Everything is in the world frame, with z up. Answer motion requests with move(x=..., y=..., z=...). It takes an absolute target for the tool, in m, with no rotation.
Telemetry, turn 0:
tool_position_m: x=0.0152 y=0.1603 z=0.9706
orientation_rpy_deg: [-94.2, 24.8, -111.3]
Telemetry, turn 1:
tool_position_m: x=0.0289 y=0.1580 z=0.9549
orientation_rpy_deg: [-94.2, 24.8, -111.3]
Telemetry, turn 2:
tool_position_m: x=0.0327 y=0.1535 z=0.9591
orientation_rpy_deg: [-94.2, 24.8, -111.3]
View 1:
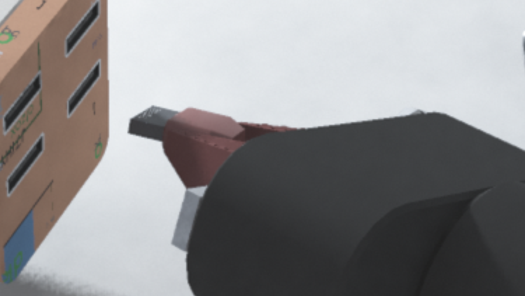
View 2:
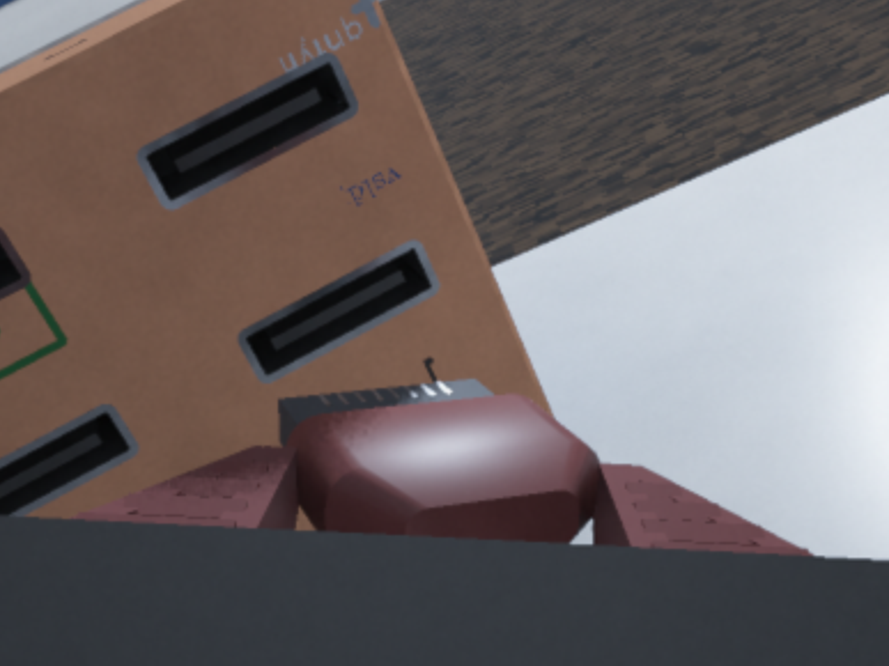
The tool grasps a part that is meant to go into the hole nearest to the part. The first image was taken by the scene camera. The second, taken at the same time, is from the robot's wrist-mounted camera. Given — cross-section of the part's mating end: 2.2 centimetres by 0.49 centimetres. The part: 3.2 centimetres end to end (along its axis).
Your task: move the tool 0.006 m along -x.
move(x=0.0267, y=0.1535, z=0.9591)
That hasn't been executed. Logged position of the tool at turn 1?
x=0.0289 y=0.1580 z=0.9549
